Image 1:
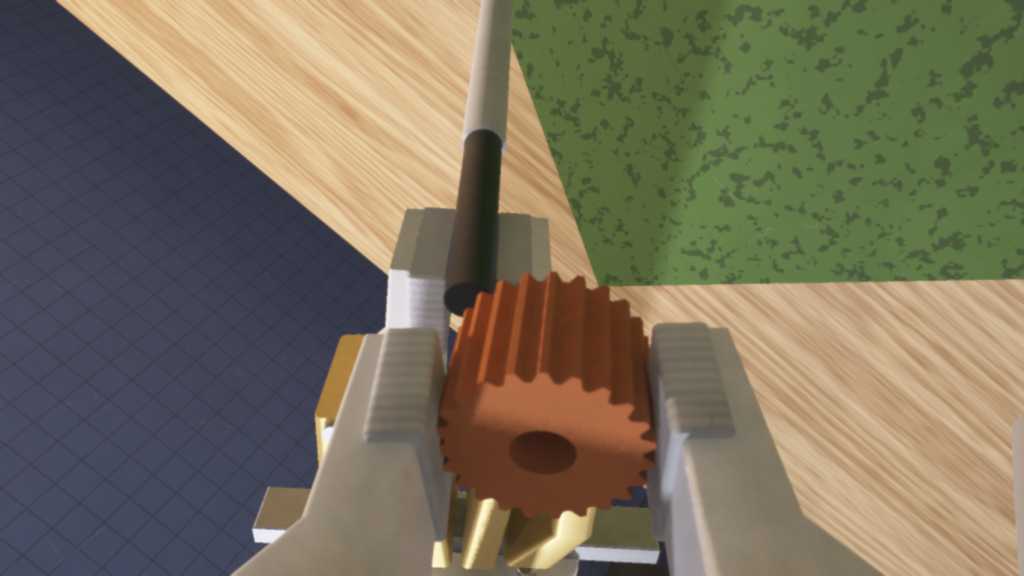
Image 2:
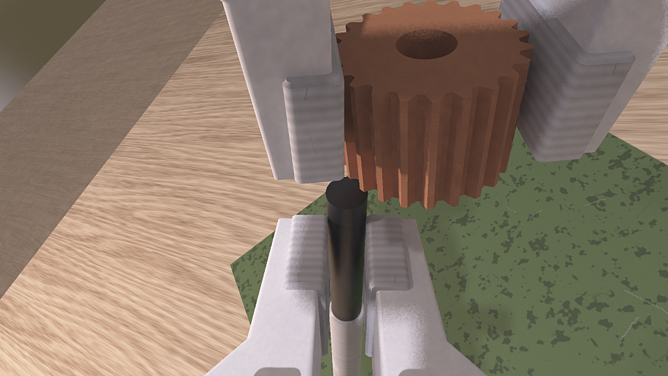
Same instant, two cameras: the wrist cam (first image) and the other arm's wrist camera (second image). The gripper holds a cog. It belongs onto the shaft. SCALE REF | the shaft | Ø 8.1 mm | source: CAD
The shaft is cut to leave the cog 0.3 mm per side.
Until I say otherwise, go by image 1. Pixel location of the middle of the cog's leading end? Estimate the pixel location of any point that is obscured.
(552, 347)
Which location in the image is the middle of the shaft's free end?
(468, 300)
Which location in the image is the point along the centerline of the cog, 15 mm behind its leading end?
(545, 425)
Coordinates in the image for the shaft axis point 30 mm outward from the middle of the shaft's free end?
(453, 459)
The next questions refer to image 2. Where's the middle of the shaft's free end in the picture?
(346, 192)
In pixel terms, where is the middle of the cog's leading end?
(422, 148)
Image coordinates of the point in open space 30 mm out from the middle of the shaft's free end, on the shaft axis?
(346, 54)
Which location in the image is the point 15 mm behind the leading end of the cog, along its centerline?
(425, 72)
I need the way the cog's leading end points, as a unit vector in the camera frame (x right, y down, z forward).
[0.11, 0.70, 0.71]
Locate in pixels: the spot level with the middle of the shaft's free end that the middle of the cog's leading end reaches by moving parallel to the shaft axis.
(415, 187)
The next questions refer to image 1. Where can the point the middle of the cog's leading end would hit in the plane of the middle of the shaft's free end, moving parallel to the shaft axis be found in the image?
(550, 300)
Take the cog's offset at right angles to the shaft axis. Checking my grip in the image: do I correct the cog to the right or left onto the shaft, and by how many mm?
Left, 13 mm
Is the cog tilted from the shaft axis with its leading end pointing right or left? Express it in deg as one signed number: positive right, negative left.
+5
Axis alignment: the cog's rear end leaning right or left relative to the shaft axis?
Left
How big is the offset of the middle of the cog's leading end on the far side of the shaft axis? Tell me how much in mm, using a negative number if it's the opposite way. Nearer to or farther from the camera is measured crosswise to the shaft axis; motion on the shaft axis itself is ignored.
-1
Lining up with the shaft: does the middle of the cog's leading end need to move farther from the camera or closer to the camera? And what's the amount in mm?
Farther, 1 mm
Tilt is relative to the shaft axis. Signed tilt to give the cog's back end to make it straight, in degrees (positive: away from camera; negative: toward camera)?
+4°
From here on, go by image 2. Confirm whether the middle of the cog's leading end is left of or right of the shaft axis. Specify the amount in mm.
Right, 13 mm
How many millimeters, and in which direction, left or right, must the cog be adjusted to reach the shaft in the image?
13 mm, left
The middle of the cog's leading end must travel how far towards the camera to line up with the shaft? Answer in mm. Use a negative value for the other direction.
+3
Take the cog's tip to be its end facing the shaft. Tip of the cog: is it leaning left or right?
Right.
